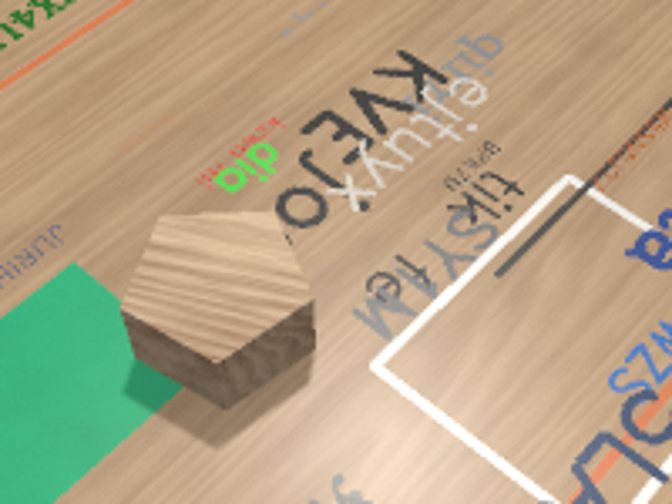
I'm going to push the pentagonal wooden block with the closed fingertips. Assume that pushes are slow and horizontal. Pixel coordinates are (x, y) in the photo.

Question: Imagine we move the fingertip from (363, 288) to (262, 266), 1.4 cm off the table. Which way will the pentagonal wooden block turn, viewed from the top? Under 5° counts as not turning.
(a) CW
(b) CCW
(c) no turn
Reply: b
